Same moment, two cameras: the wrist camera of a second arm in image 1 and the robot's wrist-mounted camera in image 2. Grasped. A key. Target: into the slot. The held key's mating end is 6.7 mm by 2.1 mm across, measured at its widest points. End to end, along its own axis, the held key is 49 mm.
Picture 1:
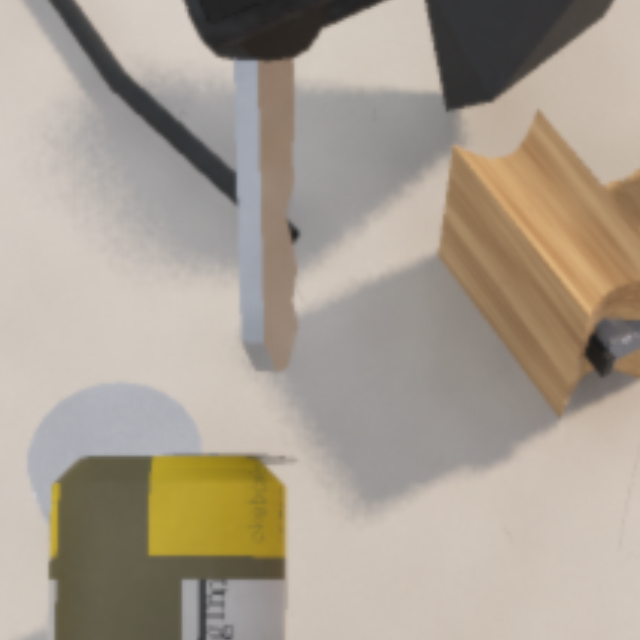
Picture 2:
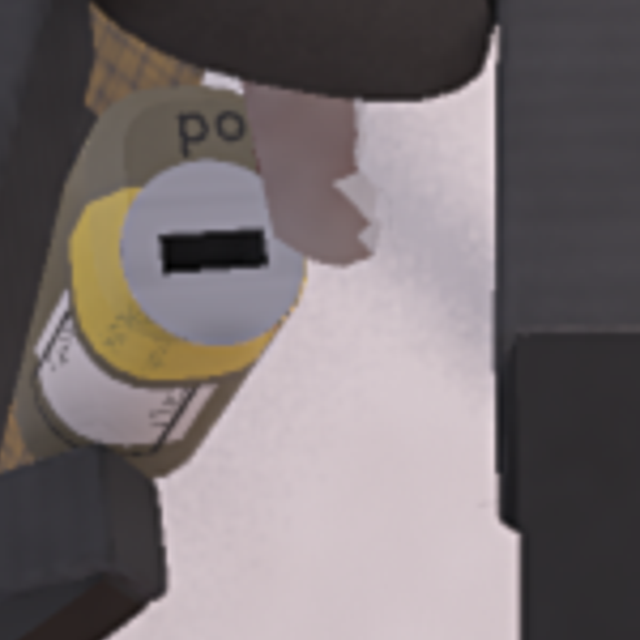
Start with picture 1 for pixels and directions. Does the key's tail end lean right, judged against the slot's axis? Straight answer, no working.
no
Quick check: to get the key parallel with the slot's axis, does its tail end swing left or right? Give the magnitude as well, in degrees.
right, 2 deg
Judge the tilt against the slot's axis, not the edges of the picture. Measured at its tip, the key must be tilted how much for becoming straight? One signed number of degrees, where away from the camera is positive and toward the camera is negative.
-21°
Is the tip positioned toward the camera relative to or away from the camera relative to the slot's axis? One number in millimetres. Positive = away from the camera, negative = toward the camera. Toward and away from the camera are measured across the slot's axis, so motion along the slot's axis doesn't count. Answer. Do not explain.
4.9
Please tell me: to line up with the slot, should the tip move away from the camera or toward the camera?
toward
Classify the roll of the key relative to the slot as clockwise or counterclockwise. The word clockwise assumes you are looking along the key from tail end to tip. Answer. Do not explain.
clockwise
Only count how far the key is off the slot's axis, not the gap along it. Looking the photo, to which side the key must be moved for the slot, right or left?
Left
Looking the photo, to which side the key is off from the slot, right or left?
Right
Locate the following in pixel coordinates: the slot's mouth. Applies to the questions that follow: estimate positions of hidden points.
(219, 460)
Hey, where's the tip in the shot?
(271, 368)
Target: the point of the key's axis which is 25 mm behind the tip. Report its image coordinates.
(264, 68)
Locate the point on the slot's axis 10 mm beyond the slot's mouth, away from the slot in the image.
(221, 336)
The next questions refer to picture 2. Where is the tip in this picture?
(332, 249)
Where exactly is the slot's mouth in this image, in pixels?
(213, 251)
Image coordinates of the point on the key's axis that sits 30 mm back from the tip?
(295, 30)
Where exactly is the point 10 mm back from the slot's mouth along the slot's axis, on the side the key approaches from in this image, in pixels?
(255, 182)
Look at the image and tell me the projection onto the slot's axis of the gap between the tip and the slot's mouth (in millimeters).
8.1 mm
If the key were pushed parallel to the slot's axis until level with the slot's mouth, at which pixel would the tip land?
(296, 302)
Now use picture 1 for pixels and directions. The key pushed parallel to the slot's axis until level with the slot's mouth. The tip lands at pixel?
(270, 465)
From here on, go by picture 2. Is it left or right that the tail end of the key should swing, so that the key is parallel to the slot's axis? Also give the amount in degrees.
right, 21 deg
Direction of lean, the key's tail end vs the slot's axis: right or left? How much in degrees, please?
left, 21 deg
